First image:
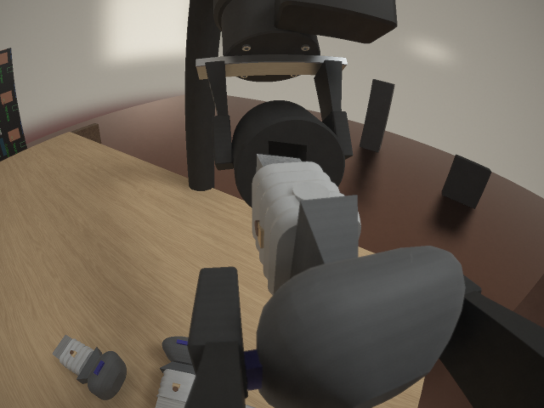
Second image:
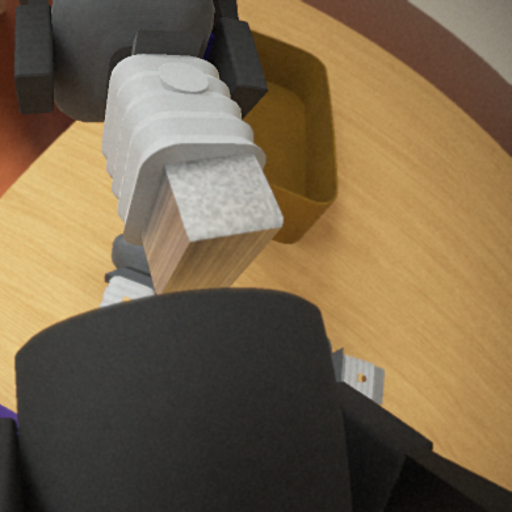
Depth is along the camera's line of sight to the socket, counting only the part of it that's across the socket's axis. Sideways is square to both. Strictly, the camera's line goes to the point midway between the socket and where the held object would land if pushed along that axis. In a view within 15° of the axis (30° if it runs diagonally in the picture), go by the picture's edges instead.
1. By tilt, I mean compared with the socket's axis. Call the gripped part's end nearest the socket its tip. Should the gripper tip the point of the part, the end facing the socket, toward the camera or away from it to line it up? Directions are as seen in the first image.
Away from it
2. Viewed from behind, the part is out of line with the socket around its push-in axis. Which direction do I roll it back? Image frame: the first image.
Counterclockwise
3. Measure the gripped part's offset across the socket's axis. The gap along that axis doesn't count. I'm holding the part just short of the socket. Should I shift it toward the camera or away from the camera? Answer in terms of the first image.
I should shift it away from the camera.
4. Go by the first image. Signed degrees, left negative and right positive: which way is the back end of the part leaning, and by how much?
+3.5°
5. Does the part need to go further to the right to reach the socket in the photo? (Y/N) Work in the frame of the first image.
Y
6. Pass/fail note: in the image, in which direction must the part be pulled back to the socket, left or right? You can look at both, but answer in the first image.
Right
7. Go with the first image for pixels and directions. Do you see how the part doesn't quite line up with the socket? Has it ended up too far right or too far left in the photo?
It's ended up too far left.
